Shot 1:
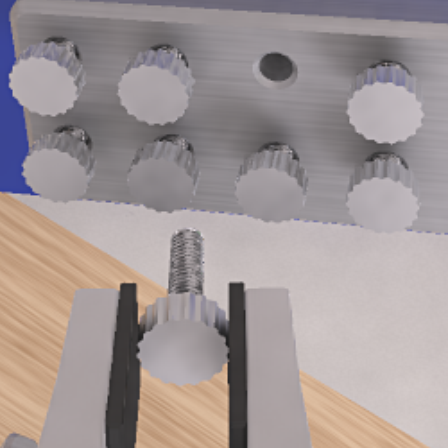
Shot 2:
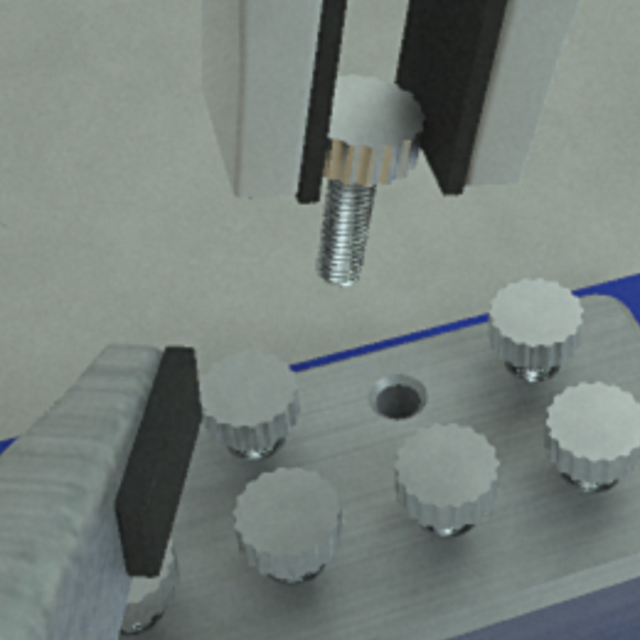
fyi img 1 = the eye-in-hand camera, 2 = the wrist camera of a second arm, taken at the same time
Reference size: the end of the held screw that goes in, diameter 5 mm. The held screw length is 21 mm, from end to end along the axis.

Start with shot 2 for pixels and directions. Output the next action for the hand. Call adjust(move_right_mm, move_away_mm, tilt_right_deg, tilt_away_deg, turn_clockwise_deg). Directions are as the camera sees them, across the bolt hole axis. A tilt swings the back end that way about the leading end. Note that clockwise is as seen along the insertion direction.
adjust(6.0, 9.5, -10, -3, 0)
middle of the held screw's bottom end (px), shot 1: (187,239)
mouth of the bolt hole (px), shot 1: (275,70)
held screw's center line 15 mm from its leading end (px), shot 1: (184,319)
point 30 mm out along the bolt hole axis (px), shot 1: (244,190)
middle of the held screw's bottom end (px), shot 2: (338,271)
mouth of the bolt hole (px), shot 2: (398,397)
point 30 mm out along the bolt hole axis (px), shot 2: (390,226)
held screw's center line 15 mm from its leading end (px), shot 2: (356,157)
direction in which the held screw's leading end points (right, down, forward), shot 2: [-0.18, 0.73, 0.66]
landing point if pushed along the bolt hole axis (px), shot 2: (354,459)
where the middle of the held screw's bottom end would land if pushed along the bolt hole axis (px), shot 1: (229,104)
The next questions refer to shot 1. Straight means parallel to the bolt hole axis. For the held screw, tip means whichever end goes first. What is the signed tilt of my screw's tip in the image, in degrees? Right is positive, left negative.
-10.3°
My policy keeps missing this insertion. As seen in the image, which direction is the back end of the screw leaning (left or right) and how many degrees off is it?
Right, 10.3 degrees
